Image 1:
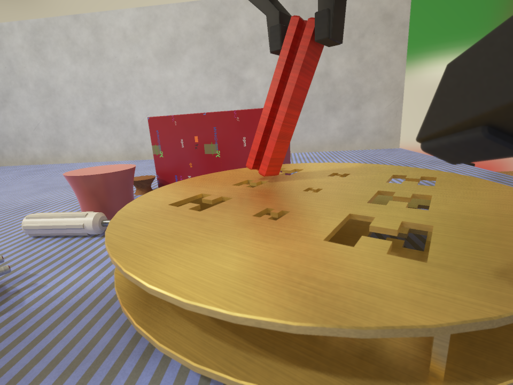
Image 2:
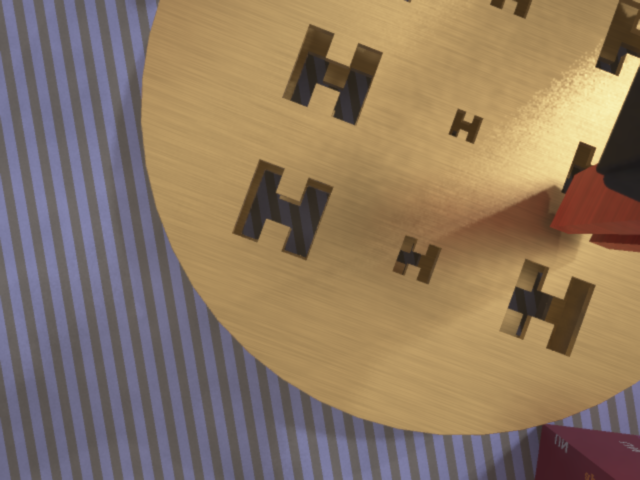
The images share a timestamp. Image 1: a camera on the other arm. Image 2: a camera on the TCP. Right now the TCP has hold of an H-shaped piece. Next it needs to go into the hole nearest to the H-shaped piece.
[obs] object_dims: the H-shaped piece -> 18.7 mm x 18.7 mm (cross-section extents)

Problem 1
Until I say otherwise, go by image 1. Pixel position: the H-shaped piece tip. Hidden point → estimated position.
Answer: (261,171)

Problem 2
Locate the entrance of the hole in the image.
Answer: (250,183)

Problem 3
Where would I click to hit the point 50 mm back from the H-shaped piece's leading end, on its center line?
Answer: (283,105)

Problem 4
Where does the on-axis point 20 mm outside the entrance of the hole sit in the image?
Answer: (248,155)

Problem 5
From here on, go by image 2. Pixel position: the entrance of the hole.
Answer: (595,176)

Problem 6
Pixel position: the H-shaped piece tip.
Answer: (590,211)

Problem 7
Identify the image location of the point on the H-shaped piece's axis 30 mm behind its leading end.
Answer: (623,206)

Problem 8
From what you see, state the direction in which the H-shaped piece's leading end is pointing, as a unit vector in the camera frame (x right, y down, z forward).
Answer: [0.32, -0.01, 0.95]

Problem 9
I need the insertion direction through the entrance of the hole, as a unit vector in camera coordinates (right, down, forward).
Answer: [-0.04, 0.00, 1.00]

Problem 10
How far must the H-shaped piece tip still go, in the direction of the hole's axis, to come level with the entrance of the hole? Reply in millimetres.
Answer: 6.0 mm

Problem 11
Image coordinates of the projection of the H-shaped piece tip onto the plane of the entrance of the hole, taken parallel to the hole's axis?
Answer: (578,212)

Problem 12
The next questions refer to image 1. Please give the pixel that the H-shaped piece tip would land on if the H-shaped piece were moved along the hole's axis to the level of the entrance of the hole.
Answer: (262,179)

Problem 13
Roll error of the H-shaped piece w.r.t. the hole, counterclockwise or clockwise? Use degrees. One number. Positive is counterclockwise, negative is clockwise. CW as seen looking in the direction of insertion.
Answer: -3.0

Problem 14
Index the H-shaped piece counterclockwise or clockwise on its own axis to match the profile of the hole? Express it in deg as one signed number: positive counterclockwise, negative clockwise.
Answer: 3.0

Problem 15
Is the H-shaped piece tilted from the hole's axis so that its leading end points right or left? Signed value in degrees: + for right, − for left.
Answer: -20.5

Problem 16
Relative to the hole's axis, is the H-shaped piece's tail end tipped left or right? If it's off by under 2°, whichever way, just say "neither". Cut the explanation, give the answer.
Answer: right

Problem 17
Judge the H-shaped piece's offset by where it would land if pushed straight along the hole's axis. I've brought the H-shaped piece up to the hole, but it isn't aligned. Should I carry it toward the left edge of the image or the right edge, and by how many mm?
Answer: The left edge, 9.1 mm

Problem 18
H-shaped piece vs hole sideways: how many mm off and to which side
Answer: 9.1 mm, right

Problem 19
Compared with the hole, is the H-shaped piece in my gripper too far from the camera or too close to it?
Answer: It's too far from the camera.

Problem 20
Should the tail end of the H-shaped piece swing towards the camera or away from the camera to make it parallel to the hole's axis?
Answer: away

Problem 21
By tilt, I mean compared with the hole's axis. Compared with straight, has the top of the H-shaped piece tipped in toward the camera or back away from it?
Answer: It has tipped 5.4 degrees in toward the camera.

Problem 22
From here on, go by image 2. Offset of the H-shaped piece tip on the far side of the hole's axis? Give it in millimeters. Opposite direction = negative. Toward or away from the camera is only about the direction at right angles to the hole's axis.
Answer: -7.8

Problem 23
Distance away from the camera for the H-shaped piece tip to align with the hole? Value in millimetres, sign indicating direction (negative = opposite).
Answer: 7.8
